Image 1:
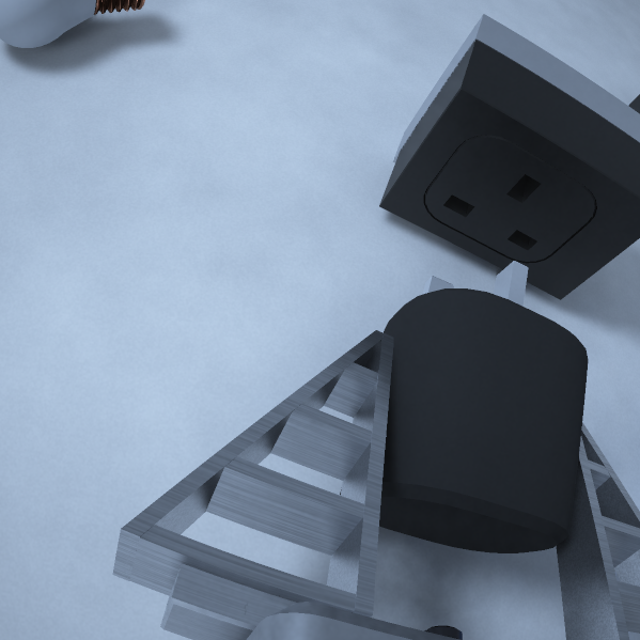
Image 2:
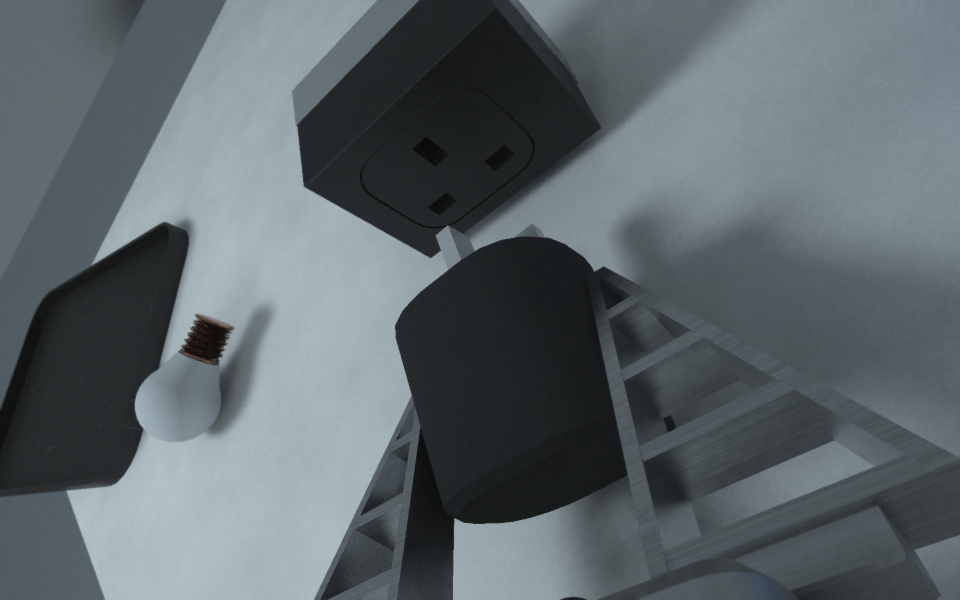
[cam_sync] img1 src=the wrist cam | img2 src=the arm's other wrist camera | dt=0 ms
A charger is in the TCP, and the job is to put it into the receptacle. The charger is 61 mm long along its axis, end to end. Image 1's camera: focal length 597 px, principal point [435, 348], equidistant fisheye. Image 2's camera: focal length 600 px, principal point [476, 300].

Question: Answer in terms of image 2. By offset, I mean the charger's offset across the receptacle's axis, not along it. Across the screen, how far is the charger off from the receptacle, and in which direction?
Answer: 0.8 mm to the left
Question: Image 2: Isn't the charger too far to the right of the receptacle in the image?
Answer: No
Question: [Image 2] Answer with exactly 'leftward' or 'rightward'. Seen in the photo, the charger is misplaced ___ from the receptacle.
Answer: leftward
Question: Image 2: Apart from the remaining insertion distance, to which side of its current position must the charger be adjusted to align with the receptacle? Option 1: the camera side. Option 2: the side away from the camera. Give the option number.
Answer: 2
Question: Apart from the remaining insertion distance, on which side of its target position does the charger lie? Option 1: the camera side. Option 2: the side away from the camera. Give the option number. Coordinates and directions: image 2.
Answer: 1
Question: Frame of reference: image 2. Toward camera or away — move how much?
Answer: 0.7 mm away from the camera.
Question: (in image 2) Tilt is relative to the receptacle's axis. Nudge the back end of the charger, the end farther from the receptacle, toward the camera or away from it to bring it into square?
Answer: Toward the camera
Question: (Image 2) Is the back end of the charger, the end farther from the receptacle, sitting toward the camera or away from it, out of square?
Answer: Away from it
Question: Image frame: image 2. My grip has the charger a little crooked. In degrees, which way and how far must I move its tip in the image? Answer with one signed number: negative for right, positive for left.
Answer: -3°
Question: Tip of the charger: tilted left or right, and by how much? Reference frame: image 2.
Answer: Left by 3°
